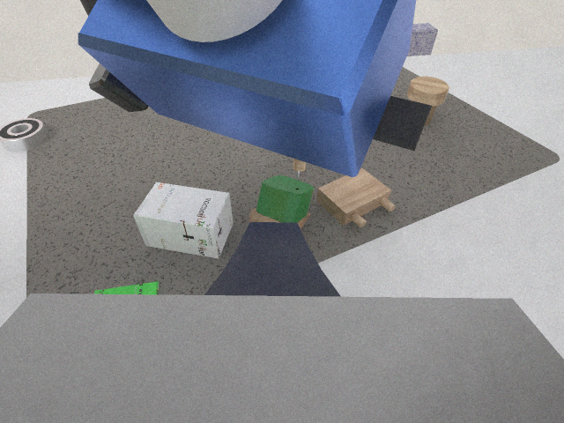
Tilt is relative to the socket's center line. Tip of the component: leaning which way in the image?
Right
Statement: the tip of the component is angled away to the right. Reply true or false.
true
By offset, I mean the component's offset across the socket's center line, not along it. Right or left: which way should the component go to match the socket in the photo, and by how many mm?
Right, 1.5 mm
